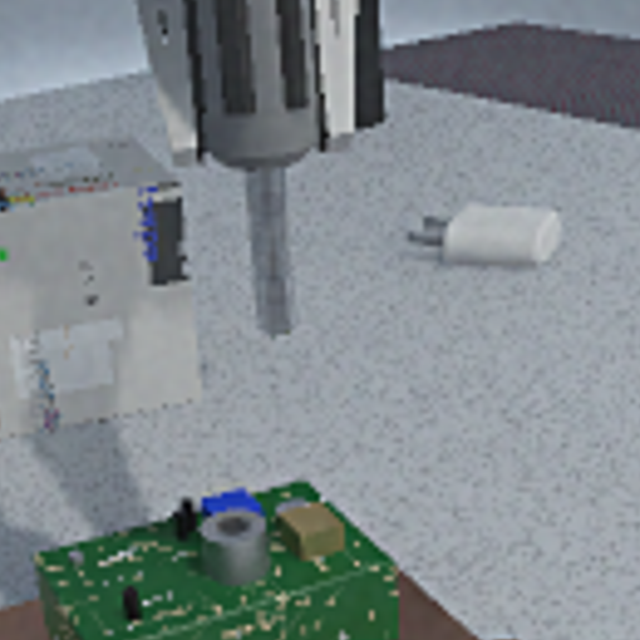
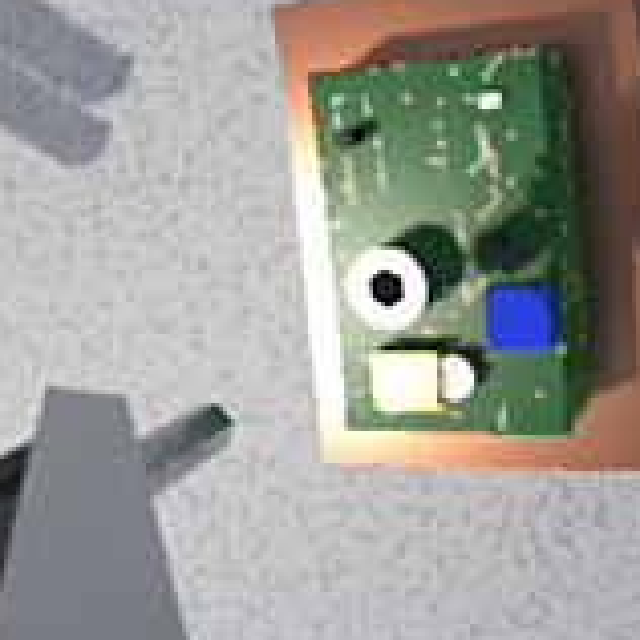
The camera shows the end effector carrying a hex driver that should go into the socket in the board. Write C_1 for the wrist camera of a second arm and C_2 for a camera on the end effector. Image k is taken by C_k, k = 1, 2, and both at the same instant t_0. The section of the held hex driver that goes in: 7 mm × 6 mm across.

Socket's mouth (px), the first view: (233, 526)
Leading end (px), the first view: (278, 330)
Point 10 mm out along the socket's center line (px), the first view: (227, 480)
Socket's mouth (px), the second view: (386, 288)
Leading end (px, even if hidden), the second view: (212, 424)
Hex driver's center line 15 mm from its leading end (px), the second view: (154, 463)
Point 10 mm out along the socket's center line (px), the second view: (363, 303)
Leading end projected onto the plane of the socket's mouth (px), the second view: (336, 342)
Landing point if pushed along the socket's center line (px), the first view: (296, 535)
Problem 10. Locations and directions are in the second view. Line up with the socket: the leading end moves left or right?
Right
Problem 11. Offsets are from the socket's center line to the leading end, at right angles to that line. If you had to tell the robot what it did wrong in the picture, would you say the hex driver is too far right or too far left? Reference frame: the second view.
I'd say it's too far left.
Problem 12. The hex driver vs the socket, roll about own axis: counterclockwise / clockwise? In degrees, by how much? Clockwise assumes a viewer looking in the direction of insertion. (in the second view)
Clockwise, 19°
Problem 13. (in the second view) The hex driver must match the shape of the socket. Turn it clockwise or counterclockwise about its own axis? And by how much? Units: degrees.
Counterclockwise, 19°
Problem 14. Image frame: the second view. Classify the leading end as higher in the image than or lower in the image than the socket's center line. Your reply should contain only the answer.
Lower
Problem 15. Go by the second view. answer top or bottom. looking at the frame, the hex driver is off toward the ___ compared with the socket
bottom
